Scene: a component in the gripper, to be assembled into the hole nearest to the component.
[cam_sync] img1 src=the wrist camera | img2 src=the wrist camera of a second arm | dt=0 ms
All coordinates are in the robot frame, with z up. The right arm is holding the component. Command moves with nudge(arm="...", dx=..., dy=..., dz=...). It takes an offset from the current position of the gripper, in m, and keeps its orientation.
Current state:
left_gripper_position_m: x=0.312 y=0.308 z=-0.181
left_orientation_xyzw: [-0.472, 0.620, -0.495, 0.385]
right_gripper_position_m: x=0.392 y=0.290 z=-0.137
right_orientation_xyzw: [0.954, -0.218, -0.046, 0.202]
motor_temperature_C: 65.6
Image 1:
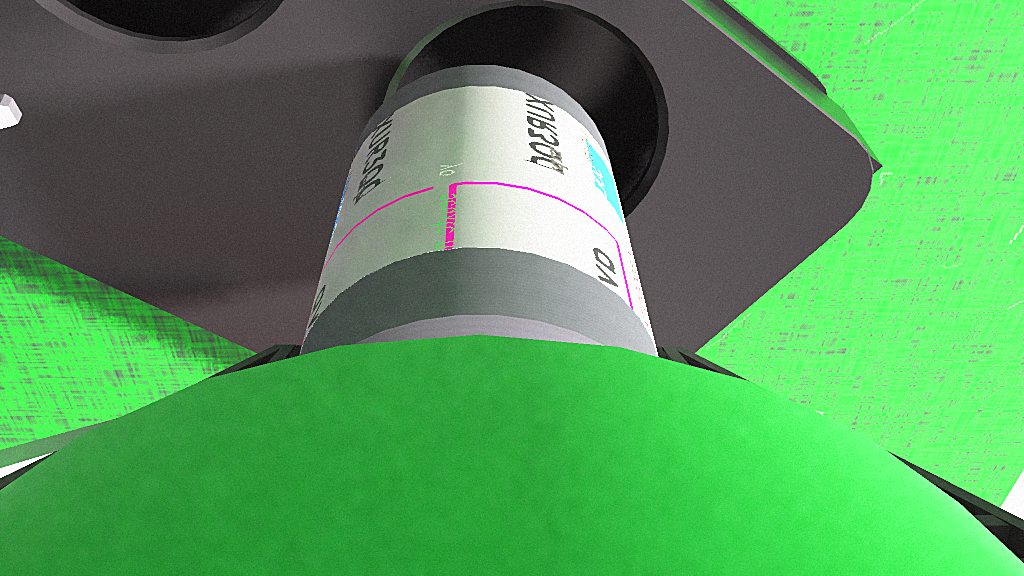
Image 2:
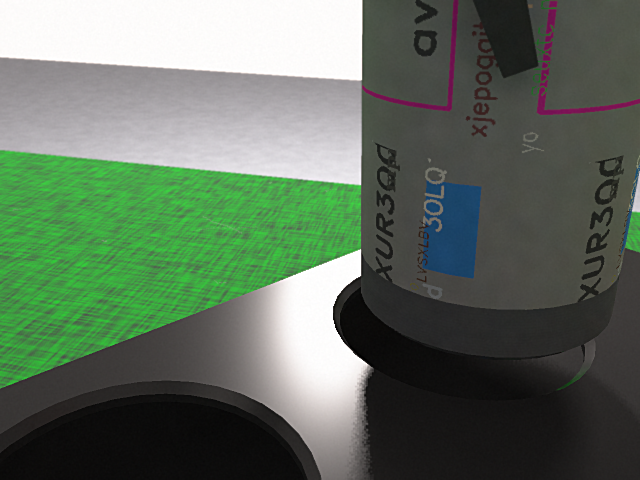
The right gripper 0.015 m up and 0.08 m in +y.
nudge(arm="right", dx=0.000, dy=0.080, dz=0.015)
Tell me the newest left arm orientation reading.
[-0.472, 0.620, -0.495, 0.385]
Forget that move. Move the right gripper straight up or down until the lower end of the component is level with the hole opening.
nudge(arm="right", dx=0.000, dy=0.000, dz=-0.013)
